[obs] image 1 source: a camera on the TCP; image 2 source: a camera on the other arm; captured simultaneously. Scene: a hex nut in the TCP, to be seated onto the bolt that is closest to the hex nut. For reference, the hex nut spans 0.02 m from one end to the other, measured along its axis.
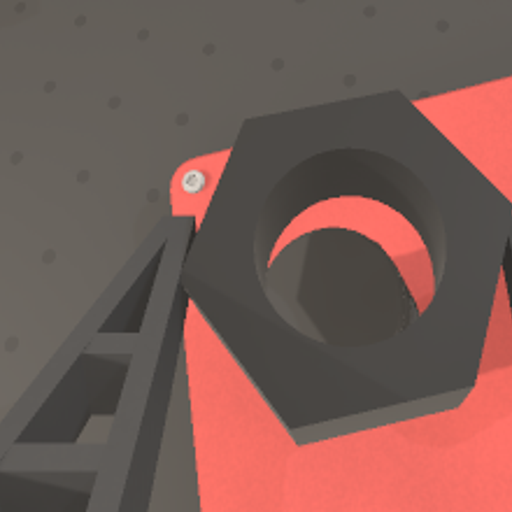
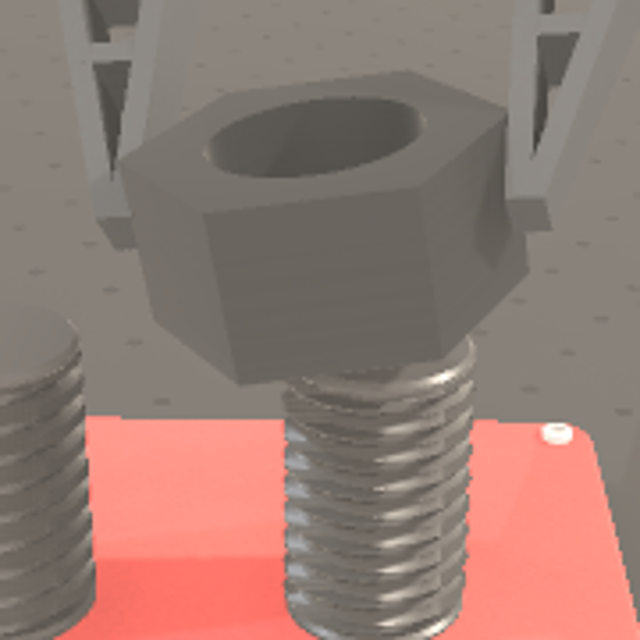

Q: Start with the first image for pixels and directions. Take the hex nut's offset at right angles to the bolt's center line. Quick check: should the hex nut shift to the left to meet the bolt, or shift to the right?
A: It should shift to the left.

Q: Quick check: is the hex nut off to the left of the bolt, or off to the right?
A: It's off to the right.

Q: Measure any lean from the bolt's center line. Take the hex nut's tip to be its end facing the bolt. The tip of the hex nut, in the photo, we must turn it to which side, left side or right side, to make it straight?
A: right

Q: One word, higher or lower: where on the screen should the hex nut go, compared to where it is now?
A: lower

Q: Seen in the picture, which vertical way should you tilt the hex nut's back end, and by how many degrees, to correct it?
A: Down, 3.7°
